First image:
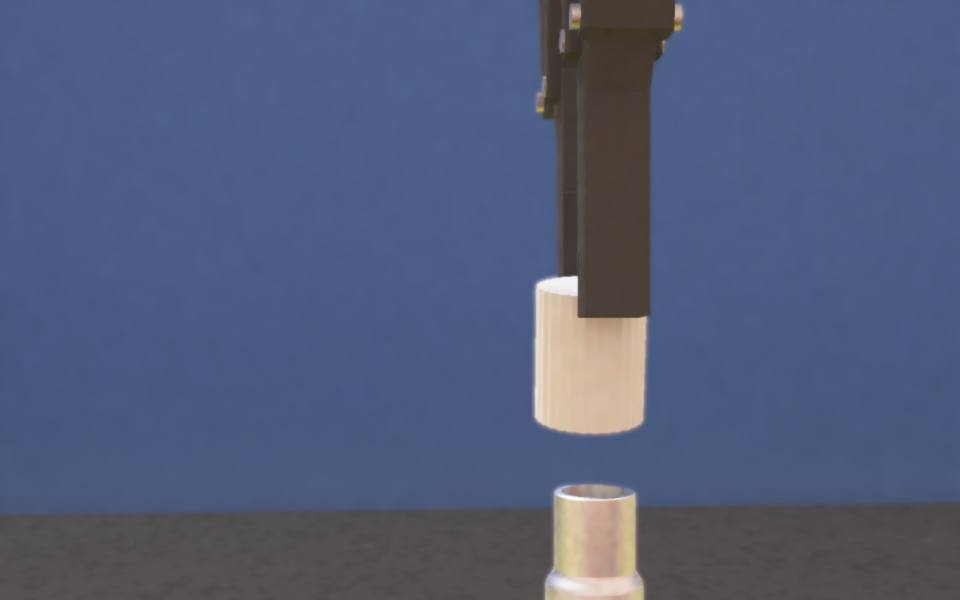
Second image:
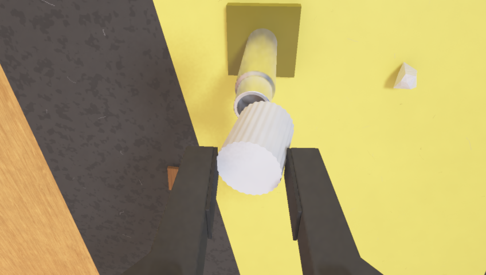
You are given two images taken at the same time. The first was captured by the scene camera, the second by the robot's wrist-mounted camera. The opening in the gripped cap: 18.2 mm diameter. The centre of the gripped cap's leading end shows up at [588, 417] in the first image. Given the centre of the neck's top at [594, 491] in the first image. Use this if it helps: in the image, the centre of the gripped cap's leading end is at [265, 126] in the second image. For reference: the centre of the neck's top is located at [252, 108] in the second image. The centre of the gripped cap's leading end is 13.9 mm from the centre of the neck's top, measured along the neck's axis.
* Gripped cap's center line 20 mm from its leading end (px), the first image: [590, 321]
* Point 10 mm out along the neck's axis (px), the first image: [594, 440]
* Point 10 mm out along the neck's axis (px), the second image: [250, 120]
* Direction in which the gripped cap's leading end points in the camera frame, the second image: [0.28, -0.55, 0.79]
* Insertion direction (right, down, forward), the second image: [0.11, -0.57, 0.81]
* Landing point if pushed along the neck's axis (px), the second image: [267, 108]
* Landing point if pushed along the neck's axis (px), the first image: [588, 485]
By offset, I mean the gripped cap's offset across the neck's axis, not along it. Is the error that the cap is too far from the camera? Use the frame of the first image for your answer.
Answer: Yes
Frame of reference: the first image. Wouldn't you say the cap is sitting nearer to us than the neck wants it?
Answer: No
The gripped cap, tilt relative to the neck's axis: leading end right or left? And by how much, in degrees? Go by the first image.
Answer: Left, 1°
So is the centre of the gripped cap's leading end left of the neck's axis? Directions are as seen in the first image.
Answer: Yes
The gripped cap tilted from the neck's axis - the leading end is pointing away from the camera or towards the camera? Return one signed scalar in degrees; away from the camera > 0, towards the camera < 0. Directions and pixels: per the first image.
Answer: 10
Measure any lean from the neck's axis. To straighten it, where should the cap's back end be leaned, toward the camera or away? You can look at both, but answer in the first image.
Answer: It should be leaned away from the camera.
